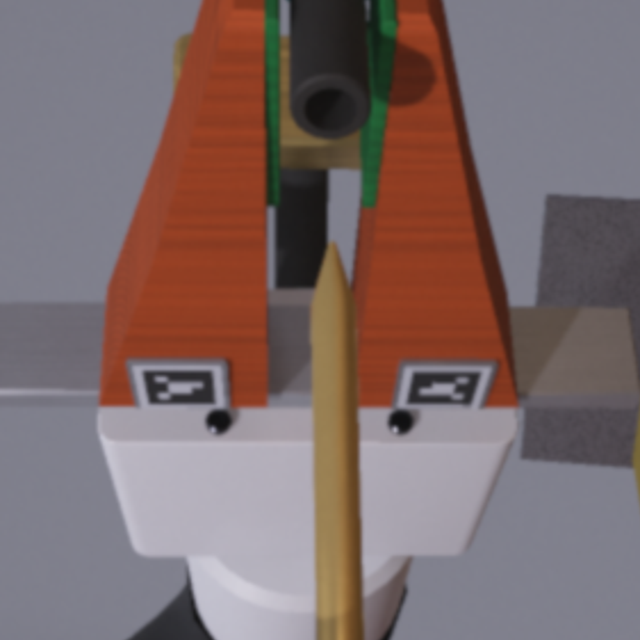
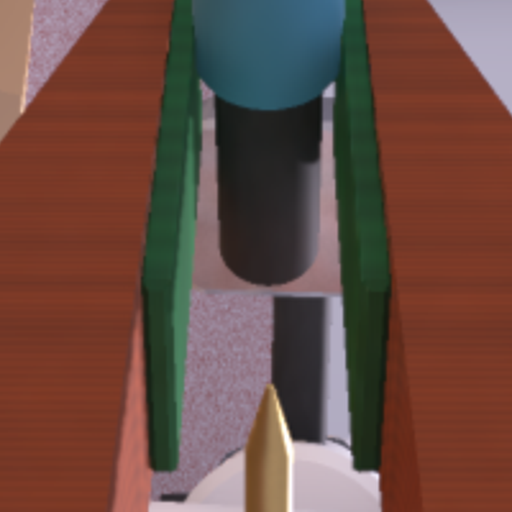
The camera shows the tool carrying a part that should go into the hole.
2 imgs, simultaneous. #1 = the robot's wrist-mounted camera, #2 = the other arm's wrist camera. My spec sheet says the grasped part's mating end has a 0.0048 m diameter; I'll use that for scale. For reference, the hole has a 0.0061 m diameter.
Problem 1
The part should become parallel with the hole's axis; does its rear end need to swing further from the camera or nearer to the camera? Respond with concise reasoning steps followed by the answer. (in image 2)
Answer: Tip at (269, 386)
10 mm back along its center line: (268, 470)
If it were straight, that would be at (269, 443)
The difference has a component of 30.4 px nearer to the camera
At about 9.42 px/mm, that's 30.4 / 9.42 = 3.2 mm
Its rear end leans asin(3.2 / 10) = 19° that way, so its tip points further from the camera
=> further

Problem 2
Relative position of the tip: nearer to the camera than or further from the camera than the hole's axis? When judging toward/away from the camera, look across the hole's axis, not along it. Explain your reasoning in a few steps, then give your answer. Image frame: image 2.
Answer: Tip at (269, 386), hole at (269, 246)
Gap along the axis ≈ 17.9 mm
Pushed straight in, it lands at (269, 270)
Its miss has a component of 24.2 px nearer to the camera
Scale that way ≈ 9.01 px/mm
Offset = 24.2 / 9.01 = 2.7 mm
=> nearer

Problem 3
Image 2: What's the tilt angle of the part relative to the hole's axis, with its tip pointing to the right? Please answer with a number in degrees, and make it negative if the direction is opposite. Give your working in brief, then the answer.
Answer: Tip at (269, 386)
10 mm back along its center line: (268, 470)
If it were straight, that would be at (269, 443)
The difference has a component of 1.5 px to the left
At about 9.75 px/mm, that's 1.5 / 9.75 = 0.2 mm
Its rear end leans asin(0.2 / 10) = 1° that way, so its tip points to the right
=> +1
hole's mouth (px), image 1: (330, 109)
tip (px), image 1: (332, 242)
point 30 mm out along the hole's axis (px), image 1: (336, 313)
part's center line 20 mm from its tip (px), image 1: (335, 421)
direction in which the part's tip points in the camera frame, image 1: [-0.02, -0.97, 0.23]
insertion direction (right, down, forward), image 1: [-0.02, -0.84, 0.53]
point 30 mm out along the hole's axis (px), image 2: (269, 430)
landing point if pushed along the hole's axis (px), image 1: (329, 128)
